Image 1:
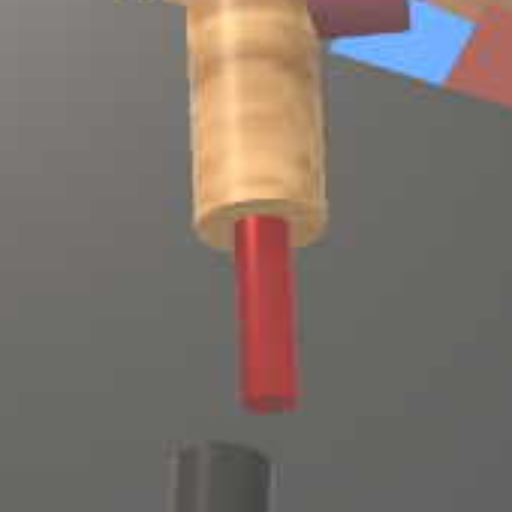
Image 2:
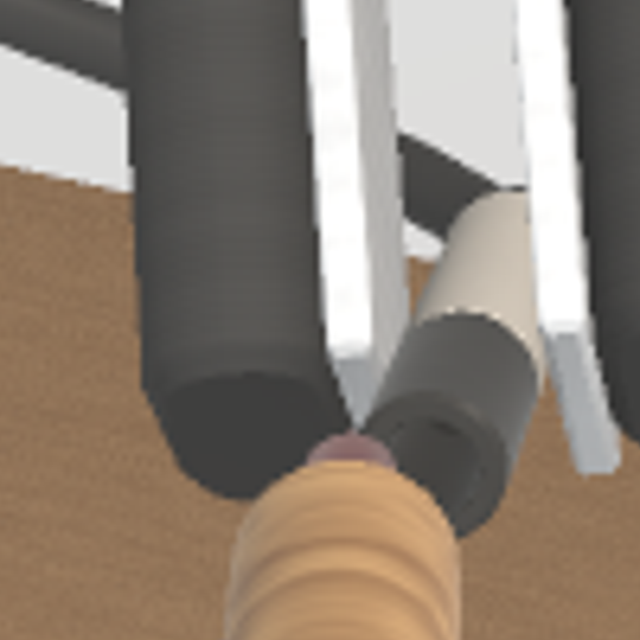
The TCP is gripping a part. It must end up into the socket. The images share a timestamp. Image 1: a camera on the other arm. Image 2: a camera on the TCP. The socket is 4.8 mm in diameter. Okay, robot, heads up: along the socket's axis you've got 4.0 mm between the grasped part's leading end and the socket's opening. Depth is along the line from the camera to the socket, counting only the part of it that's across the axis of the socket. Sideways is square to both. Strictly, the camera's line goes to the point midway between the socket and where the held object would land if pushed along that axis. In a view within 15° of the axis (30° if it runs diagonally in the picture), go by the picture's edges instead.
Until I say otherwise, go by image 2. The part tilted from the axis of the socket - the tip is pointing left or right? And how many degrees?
left, 6°

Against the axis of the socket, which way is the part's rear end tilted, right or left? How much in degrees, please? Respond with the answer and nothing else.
right, 6°

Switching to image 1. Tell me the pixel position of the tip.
(269, 403)

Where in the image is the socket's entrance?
(224, 456)

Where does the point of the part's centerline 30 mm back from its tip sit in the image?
(252, 44)

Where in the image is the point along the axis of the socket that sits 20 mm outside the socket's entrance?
(241, 210)

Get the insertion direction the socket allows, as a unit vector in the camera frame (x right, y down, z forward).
[-0.07, 0.97, -0.25]

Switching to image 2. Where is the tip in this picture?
(350, 476)

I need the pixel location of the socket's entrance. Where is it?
(428, 469)

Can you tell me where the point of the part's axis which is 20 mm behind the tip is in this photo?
(343, 607)

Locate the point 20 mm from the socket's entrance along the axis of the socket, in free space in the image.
(378, 594)

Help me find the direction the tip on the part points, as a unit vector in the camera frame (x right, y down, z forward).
[0.01, -0.32, 0.95]

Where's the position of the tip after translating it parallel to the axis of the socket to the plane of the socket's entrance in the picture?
(360, 453)

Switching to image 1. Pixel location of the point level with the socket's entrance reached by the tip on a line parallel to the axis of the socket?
(266, 453)
